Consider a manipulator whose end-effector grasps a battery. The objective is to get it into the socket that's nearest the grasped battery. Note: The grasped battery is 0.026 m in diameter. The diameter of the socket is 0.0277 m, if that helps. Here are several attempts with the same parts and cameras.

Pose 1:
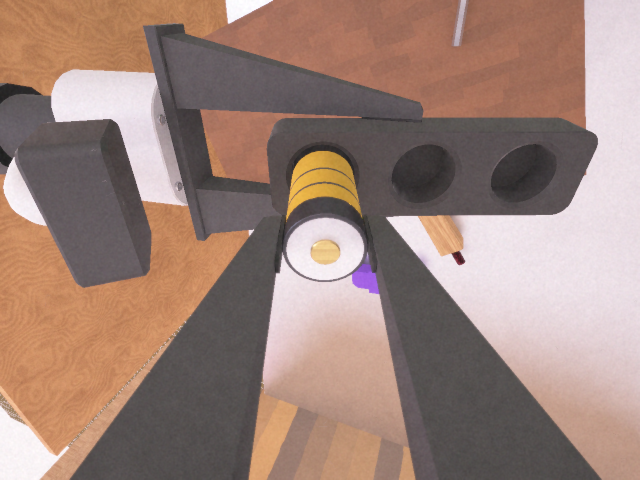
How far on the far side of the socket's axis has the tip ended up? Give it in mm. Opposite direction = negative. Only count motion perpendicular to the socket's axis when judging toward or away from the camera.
0.0
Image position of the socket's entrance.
[322, 177]
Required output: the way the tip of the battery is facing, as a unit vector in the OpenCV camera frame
[-0.01, -0.56, 0.83]
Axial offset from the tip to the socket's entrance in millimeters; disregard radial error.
2.5 mm

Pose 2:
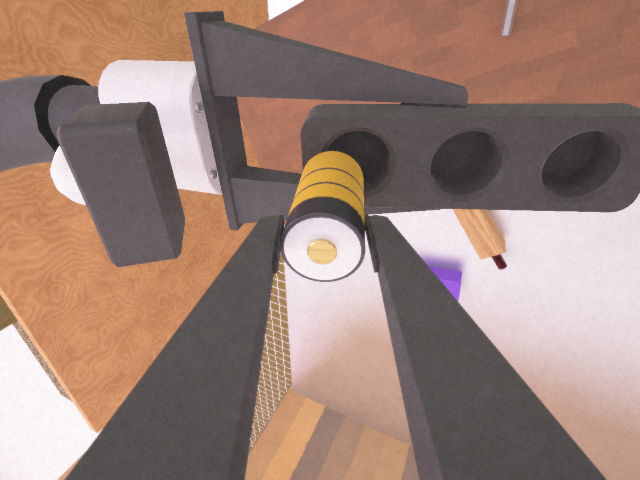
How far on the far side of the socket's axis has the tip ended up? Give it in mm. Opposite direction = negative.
+7.0
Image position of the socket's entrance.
[357, 165]
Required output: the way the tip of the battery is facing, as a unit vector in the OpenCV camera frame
[0.09, -0.56, 0.82]
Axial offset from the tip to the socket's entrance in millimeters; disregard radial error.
0.9 mm

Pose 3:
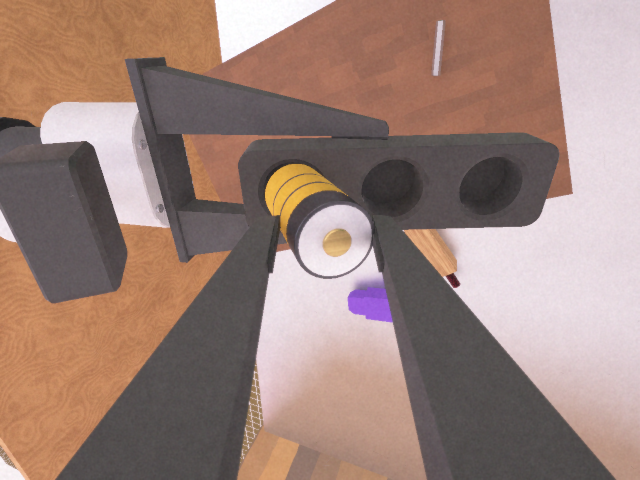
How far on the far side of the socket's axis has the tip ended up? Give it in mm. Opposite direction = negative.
-2.2
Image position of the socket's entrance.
[293, 194]
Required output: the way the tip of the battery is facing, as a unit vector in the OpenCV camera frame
[-0.32, -0.39, 0.86]
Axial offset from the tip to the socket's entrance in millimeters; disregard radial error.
4.8 mm

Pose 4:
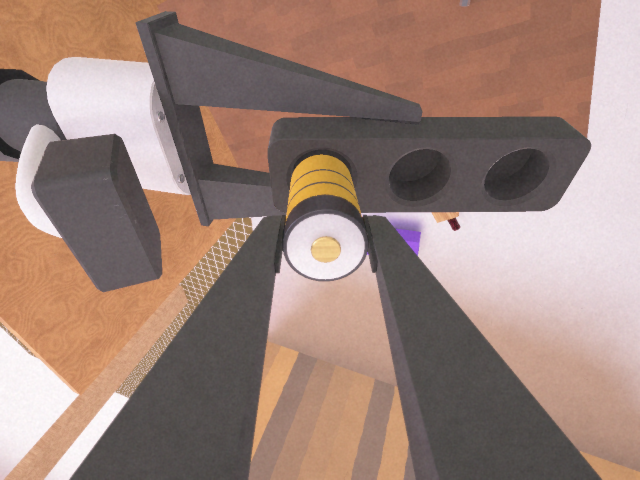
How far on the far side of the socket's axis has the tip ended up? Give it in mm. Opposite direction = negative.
-2.0
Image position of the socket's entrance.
[322, 179]
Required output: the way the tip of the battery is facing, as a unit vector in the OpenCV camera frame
[-0.03, -0.52, 0.86]
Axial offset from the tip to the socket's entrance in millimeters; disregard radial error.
6.3 mm

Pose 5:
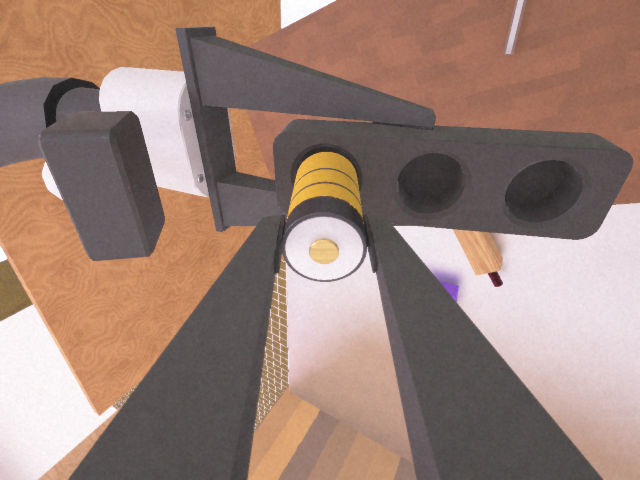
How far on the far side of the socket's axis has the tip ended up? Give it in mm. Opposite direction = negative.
-0.7
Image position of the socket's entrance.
[326, 179]
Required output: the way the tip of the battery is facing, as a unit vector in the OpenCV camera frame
[0.02, -0.55, 0.83]
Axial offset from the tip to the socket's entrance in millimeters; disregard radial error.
2.7 mm

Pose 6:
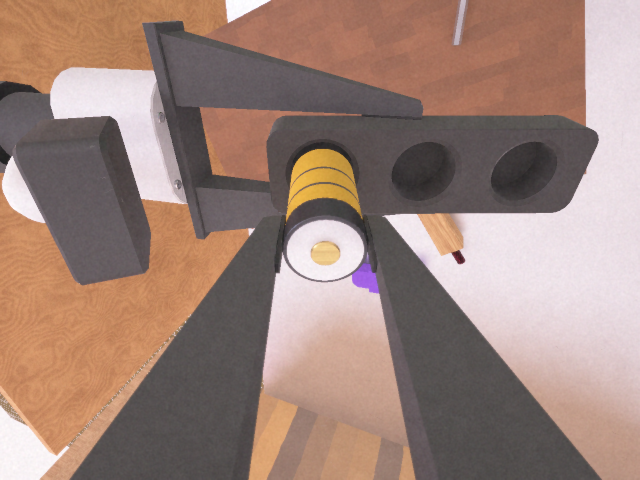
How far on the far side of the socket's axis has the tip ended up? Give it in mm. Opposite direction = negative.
0.0
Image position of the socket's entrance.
[322, 175]
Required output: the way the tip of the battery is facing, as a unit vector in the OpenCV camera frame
[-0.02, -0.59, 0.81]
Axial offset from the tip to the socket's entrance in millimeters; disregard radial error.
2.6 mm

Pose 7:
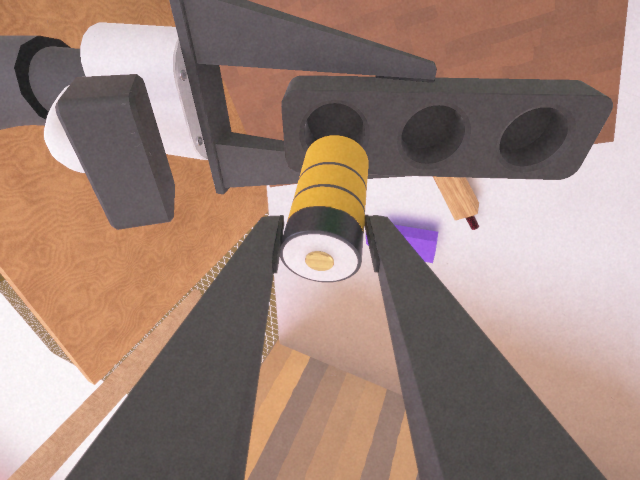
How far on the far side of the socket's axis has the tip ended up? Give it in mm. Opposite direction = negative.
+2.4
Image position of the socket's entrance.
[334, 135]
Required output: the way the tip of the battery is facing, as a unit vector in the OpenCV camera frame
[0.13, -0.74, 0.66]
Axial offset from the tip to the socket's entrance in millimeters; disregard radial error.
20.2 mm

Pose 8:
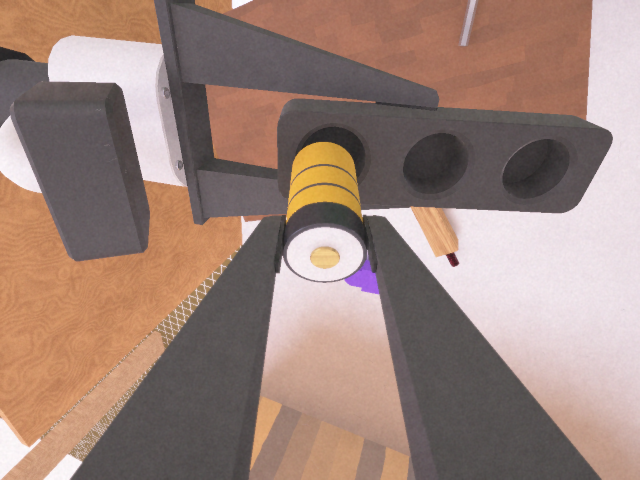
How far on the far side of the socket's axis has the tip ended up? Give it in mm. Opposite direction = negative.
+2.8
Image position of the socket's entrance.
[332, 161]
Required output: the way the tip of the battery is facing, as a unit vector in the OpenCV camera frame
[-0.01, -0.67, 0.74]
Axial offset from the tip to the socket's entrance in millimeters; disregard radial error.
1.7 mm
